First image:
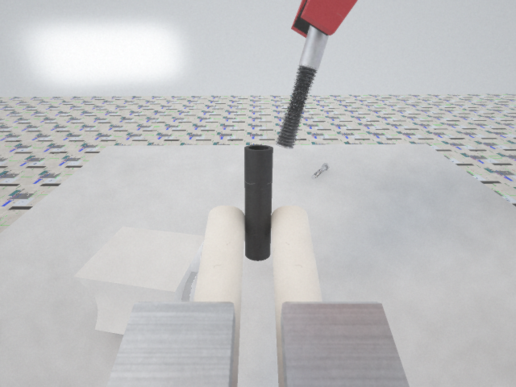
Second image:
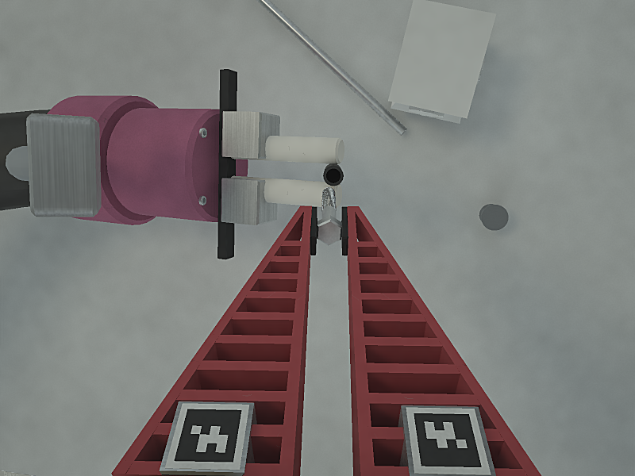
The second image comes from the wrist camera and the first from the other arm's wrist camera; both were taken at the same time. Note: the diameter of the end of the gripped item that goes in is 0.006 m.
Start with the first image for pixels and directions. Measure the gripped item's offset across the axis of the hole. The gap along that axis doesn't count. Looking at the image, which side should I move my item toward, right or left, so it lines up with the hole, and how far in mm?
Left, 7.9 mm

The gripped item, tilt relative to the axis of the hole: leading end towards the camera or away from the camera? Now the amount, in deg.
2° towards

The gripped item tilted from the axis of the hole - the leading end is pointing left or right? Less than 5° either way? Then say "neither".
Left

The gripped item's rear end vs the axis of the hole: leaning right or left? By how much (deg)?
15° right

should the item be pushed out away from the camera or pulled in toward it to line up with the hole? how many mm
pushed out away from the camera, 1.3 mm

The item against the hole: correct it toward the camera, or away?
away

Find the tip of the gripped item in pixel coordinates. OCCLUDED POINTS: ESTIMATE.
(284, 146)

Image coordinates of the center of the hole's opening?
(258, 147)

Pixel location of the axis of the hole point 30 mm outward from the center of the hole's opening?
(259, 41)

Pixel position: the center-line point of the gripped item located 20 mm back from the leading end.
(304, 79)

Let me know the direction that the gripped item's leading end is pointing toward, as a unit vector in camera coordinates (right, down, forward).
[-0.27, 0.91, 0.32]

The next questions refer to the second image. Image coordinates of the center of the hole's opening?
(333, 175)

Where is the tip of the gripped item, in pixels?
(328, 193)

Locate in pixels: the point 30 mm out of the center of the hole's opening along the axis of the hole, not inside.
(333, 179)

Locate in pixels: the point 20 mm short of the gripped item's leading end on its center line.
(329, 209)

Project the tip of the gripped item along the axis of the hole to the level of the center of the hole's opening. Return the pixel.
(328, 193)

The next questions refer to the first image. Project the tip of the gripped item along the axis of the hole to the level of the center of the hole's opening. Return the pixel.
(284, 149)
